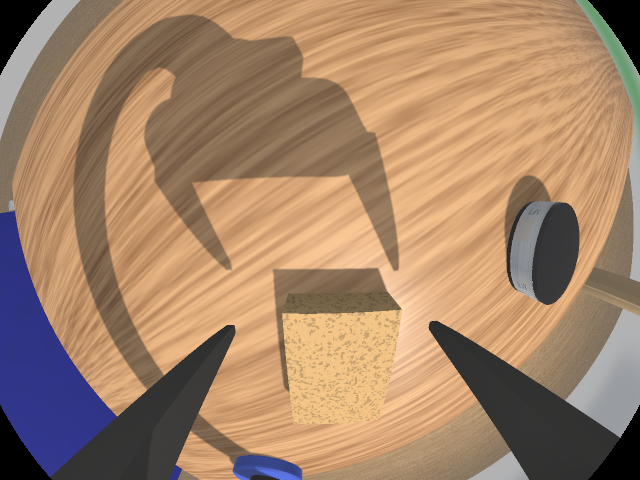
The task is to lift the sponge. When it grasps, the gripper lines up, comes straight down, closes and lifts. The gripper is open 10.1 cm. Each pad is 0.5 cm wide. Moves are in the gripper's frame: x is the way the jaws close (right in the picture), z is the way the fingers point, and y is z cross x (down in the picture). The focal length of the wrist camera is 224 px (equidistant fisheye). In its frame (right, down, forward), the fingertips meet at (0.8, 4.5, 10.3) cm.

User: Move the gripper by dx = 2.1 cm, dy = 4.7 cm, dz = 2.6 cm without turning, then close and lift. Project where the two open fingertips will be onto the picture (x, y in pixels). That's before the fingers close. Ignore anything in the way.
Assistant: (286, 367) and (425, 358)

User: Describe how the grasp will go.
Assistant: It's held firmly, and lifts cleanly.
